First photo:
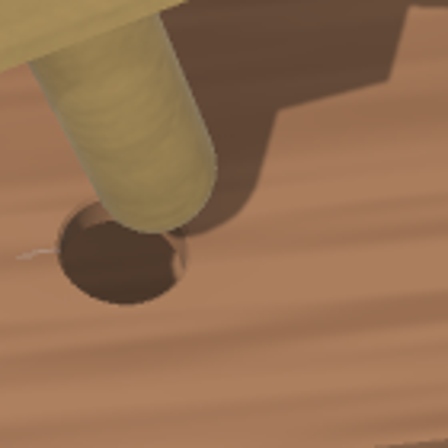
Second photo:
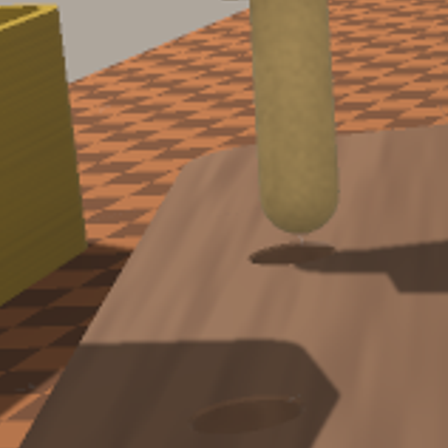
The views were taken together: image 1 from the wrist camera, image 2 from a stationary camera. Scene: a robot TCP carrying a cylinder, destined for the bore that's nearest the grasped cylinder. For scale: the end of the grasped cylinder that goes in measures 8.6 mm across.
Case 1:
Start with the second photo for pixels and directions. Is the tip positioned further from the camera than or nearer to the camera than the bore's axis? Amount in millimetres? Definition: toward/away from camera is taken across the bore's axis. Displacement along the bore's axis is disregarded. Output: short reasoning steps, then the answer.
The second photo: tip at [301, 233], bore at [294, 252]
The first photo: tip at [170, 202], bore at [124, 247]
Let g be the gap along the axis, d the offset away from the second photo's camera, and s the offset to the right in the second photo
s ≈ 1.1 mm
In the second photo it looks 2.0 mm out along the axis: 0.97 g + 0.23 d = 2.0
In the first photo it looks 2.7 mm across the axis (right is positive): -0.92 d - 0.39 s = 2.7
Solving: g = 2.9 mm, d = -3.4 mm
Answer: nearer, 3.4 mm
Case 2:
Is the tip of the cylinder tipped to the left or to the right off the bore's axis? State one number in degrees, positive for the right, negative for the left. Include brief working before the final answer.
Tip at [301, 233]
20 mm back along its center line: [291, 53]
If it were straight, that would be at [281, 50]
The difference has a component of 10.0 px to the right
At about 9.33 px/mm, that's 10.0 / 9.33 = 1.1 mm
Its top leans asin(1.1 / 20) = 3° that way, so its tip points to the left
Answer: -3
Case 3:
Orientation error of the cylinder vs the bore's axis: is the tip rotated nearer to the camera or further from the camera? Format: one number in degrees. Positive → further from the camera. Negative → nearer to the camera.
-22
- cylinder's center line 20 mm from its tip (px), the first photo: [89, 31]
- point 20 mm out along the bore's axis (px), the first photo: [156, 61]
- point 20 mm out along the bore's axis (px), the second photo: [274, 73]
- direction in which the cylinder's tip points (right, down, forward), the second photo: [0.10, 0.96, -0.26]
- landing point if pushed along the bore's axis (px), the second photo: [304, 258]
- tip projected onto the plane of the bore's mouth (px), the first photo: [165, 226]
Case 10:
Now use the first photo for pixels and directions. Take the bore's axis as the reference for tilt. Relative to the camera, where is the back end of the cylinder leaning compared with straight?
Toward the camera
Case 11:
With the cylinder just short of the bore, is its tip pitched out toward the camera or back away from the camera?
Back away from the camera
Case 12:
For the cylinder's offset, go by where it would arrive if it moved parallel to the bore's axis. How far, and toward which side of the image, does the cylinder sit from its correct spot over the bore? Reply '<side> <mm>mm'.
right 2.7mm
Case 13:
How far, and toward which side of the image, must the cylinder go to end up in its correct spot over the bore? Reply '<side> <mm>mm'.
left 2.7mm
